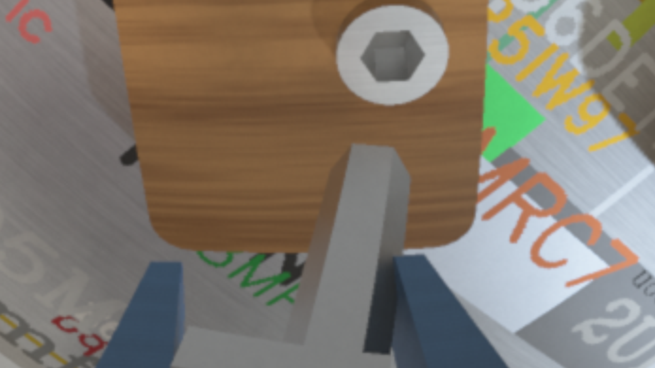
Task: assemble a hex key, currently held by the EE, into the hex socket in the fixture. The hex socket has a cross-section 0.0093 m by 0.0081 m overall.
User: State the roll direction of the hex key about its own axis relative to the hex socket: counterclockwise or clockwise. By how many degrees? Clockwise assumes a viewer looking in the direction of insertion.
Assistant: 5 degrees clockwise
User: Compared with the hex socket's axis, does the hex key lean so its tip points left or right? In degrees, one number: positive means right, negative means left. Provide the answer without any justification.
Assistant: 7
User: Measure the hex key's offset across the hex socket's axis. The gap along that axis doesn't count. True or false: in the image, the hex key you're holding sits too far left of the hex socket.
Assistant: True
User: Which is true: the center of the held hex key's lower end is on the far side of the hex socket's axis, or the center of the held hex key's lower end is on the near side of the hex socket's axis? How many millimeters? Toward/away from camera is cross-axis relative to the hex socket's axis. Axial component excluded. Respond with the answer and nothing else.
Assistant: 0.5 mm to the far side
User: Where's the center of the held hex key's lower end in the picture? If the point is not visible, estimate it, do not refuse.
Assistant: (370, 171)
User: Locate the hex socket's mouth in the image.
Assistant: (392, 56)
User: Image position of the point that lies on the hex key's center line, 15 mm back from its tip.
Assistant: (354, 260)
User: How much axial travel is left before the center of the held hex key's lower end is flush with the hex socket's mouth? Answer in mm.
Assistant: 26.1 mm
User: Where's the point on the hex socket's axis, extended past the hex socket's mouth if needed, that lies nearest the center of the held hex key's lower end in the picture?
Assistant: (405, 163)
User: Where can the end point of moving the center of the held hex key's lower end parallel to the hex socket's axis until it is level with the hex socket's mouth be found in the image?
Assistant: (365, 62)
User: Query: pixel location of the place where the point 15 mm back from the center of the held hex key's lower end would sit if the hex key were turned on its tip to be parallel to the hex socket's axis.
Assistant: (373, 261)
